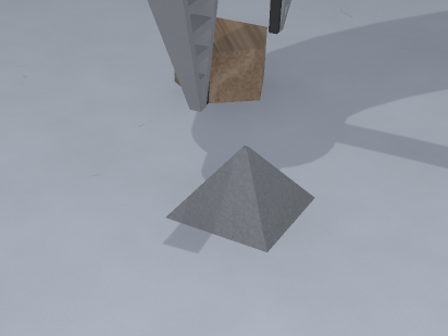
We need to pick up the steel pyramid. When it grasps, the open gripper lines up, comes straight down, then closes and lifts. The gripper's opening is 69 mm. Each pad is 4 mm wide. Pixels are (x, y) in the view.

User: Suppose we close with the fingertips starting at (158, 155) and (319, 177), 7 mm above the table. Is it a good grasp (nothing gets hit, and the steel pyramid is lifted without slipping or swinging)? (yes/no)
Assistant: no
